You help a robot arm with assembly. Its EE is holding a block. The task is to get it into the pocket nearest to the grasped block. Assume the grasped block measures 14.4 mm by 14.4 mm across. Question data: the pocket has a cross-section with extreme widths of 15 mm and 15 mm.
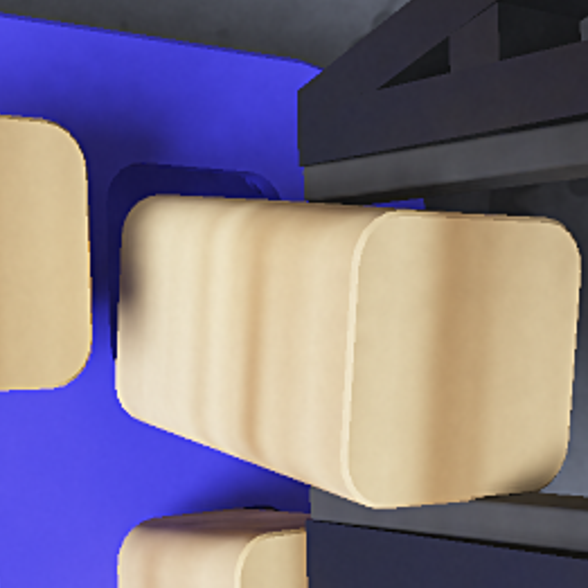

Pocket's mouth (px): [202, 277]
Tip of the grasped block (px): [219, 309]
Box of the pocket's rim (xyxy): [104, 159, 290, 390]
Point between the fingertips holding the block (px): [333, 342]
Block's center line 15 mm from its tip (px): [347, 335]
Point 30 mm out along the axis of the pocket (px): [541, 234]
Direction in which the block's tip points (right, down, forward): [-0.54, -0.12, 0.84]
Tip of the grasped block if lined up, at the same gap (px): [244, 271]
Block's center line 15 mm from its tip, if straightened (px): [378, 293]
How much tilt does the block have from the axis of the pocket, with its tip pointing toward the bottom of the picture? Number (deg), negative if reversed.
-8
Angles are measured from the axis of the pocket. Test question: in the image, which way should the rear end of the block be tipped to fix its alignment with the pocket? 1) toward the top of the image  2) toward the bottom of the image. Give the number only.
1
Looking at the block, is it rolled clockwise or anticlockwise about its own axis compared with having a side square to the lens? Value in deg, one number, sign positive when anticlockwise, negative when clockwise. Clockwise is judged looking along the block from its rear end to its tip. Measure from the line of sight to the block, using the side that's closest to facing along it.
10
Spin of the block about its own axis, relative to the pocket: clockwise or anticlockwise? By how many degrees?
0 degrees
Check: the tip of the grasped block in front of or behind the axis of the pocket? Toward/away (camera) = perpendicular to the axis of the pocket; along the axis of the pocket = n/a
In front
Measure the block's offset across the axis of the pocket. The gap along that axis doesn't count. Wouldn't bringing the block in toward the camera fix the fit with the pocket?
No
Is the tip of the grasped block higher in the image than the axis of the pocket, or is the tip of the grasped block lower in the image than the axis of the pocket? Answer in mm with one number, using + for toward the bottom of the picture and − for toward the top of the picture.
2
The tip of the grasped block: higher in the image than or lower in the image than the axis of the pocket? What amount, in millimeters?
2 mm lower
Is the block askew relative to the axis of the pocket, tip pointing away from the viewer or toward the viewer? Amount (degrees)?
9 degrees away
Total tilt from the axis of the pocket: 12 degrees
